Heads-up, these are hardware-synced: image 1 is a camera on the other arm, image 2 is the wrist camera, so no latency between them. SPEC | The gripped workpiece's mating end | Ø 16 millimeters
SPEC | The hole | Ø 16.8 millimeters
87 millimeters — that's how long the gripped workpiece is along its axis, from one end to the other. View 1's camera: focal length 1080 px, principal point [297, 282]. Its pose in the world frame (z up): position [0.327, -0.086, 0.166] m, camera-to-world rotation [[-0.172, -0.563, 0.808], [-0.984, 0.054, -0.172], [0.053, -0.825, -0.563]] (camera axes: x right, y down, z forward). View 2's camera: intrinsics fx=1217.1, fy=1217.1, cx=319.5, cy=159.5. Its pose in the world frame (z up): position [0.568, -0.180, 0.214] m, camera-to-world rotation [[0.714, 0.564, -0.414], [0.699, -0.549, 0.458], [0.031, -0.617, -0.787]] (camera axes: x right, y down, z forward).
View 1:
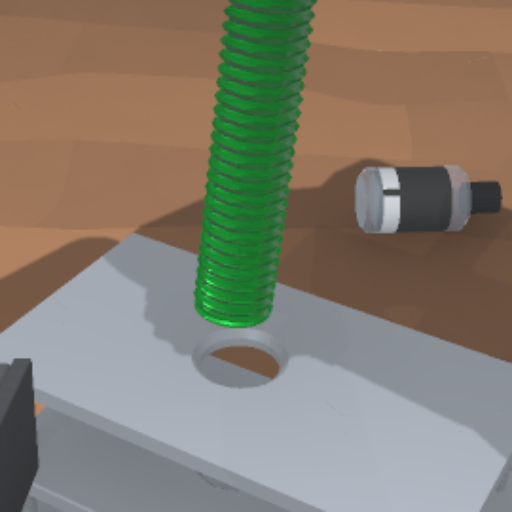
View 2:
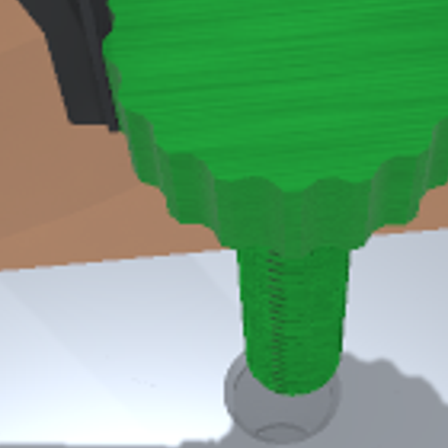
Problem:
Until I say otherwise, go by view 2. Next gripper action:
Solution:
Tilt the gripped workpiece's top 7° away from the camera, pivoting on its leading end. Move the gripped workpiece 1.8 mm left and 0.8 mm toward the camera. Then guide it straight in.
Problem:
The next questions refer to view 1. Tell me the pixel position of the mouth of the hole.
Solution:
[240, 356]
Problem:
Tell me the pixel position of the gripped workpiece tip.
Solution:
[232, 309]
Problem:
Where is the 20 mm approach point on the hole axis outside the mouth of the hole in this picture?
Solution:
[242, 276]
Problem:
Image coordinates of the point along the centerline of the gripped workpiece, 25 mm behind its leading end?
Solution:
[246, 195]
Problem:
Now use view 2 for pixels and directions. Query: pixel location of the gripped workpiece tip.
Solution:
[293, 351]
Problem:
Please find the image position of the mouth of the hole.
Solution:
[282, 389]
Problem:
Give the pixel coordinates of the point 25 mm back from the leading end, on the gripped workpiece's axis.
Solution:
[293, 286]
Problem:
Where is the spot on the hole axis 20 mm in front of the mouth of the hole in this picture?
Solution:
[282, 329]
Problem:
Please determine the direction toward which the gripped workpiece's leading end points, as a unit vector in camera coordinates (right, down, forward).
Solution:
[-0.02, 0.51, 0.86]
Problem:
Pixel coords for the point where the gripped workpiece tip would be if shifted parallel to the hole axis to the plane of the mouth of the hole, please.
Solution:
[292, 385]
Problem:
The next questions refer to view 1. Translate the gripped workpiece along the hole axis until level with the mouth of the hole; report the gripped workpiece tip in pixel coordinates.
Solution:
[231, 355]
